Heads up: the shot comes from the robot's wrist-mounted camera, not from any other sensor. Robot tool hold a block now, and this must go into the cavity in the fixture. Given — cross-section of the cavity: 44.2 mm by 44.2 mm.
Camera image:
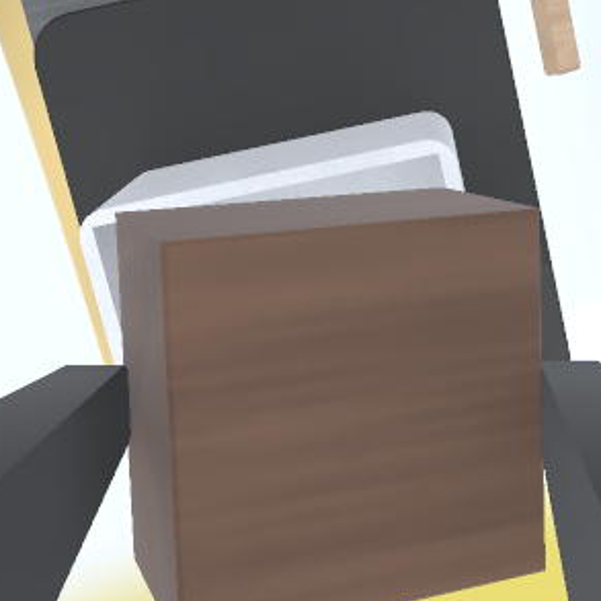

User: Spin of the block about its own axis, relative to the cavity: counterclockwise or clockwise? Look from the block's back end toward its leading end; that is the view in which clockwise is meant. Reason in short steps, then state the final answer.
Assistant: Across its leading end, its midline runs from (287, 202) to (299, 520)
Matched to the cavity, that would run from (254, 208) to (330, 511)
So it's rolled about 12° clockwise
Final answer: Clockwise

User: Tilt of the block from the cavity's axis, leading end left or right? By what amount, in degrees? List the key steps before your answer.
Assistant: Leading end at (293, 363)
20 mm back along its center line: (356, 411)
If it were straight, that would be at (270, 436)
The difference has a component of 75.4 px right
At about 10.47 px/mm, that's 75.4 / 10.47 = 7.2 mm
Its back end leans asin(7.2 / 20) = 21° that way, so its leading end points left
Final answer: Left, 21°

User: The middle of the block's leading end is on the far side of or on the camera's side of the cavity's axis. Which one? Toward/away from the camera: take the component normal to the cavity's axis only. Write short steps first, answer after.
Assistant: Leading end at (293, 363), cavity at (305, 356)
Gap along the axis ≈ 18.1 mm
Pushed straight in, it lands at (308, 314)
Its miss has a component of 40.9 px towards the camera
Scale that way ≈ 7.51 px/mm
Offset = 40.9 / 7.51 = 5.4 mm
Final answer: Camera's side

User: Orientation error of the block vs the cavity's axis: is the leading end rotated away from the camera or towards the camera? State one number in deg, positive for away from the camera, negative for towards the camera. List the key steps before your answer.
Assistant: Leading end at (293, 363)
20 mm back along its center line: (356, 411)
If it were straight, that would be at (270, 436)
The difference has a component of 40.2 px towards the camera
At about 9.87 px/mm, that's 40.2 / 9.87 = 4.1 mm
Its back end leans asin(4.1 / 20) = 12° that way, so its leading end points away from the camera
Final answer: 12

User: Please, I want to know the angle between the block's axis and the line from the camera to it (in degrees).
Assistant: 22°

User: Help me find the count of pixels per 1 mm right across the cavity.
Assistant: 7.8
